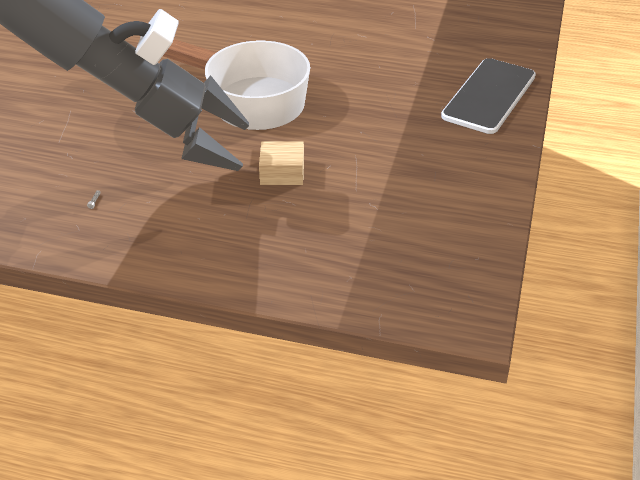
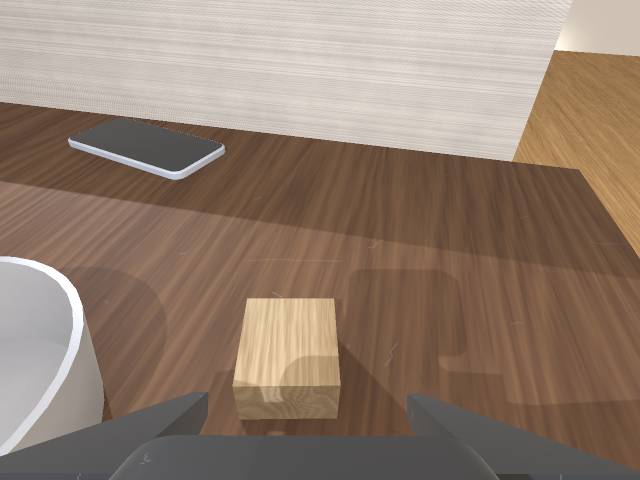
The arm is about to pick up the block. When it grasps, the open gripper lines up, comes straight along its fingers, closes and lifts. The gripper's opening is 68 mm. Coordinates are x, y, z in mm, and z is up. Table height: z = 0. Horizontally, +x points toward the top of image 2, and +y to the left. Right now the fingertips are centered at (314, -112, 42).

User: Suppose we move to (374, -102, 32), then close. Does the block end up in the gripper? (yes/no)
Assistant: no

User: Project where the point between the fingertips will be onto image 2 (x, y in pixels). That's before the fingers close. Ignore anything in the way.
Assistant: (288, 293)
